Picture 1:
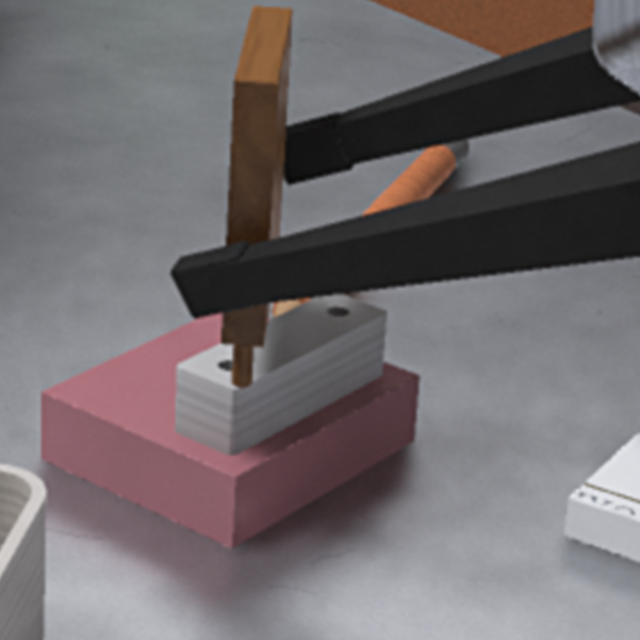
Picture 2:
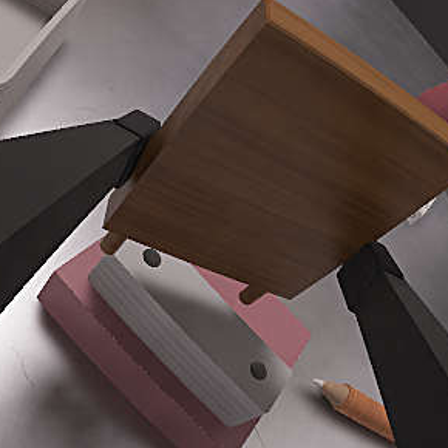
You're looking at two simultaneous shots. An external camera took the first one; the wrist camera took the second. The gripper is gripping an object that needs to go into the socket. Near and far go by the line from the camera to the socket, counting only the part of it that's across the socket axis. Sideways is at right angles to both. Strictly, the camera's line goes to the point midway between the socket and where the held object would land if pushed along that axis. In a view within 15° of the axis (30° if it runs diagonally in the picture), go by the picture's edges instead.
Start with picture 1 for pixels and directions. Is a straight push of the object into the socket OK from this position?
No. Twist the object 34° clockwise, as seen from its rear end. Move the object 7.5 mm right and 8.2 mm away from the camera. Then guide it straight in.

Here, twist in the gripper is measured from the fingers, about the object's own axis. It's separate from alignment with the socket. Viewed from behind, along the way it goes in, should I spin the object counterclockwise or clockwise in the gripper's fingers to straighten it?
clockwise
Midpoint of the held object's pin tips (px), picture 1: [248, 345]
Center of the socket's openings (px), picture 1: [285, 337]
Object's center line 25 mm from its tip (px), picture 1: [254, 233]
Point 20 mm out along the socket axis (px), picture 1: [290, 250]
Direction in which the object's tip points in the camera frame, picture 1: [-0.02, 0.93, 0.38]
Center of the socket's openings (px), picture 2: [205, 315]
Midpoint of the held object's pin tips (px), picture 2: [179, 275]
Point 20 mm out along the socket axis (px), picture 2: [255, 277]
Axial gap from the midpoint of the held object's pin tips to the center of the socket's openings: 1.8 mm
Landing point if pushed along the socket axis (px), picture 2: [175, 278]
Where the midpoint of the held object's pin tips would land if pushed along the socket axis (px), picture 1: [248, 352]
